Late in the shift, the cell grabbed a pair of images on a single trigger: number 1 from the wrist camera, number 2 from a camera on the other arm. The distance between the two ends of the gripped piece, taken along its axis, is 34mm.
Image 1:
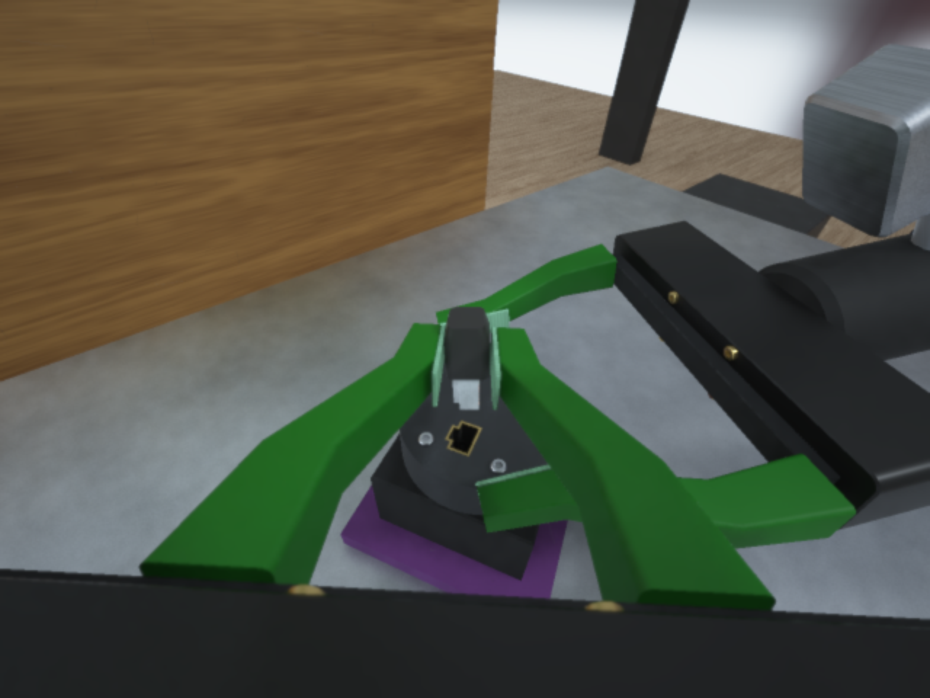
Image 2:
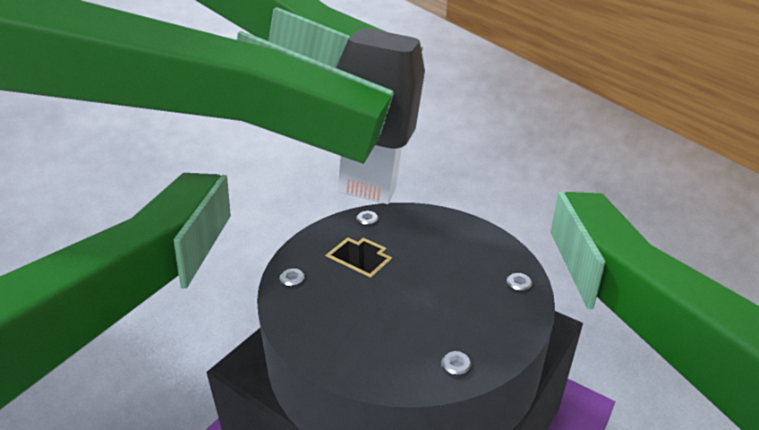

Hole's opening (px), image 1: [464, 437]
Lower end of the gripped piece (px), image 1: [469, 398]
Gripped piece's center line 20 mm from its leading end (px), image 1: [468, 353]
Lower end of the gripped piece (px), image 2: [366, 191]
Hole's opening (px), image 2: [358, 256]
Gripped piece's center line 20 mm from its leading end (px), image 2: [376, 108]
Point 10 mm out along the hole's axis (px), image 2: [357, 223]
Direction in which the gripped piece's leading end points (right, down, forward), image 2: [-0.12, 0.84, 0.54]
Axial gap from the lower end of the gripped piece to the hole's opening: 20 mm
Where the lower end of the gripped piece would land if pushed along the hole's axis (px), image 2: [368, 261]
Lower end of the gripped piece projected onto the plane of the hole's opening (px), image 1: [467, 432]
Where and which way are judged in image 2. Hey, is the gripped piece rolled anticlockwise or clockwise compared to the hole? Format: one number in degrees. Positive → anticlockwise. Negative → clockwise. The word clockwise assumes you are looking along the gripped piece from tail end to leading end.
20
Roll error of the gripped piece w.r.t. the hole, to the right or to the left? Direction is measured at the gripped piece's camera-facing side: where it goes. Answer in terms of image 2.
Right
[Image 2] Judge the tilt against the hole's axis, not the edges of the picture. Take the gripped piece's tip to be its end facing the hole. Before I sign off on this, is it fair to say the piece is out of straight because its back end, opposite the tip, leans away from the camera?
Yes
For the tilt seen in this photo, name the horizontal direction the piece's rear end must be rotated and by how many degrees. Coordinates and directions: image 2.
Left, 7°
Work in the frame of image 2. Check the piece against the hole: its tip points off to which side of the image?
Left
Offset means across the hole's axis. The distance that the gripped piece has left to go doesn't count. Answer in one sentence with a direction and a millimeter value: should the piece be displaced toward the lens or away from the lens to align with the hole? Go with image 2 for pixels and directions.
It should be displaced 2 mm away from the lens.
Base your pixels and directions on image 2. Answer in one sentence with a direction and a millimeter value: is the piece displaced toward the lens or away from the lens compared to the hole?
It is displaced 2 mm toward the lens.
